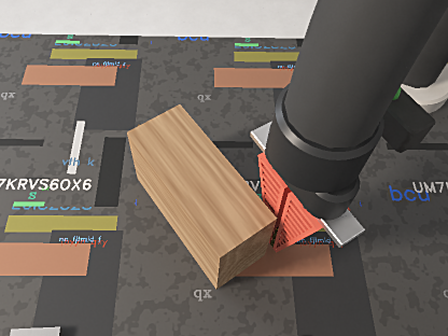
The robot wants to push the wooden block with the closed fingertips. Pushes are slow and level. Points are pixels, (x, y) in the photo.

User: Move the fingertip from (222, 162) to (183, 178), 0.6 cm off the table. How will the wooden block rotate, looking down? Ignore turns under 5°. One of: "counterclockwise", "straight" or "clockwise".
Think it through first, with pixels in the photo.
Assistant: In the photo, it goes mostly left.
The center of mass is at (198, 195). Projected to the push's height, it's at (198, 212).
The push's line passes above the center of mass.
Pushing left, above the center of mass, turns it counterclockwise.
Answer: counterclockwise
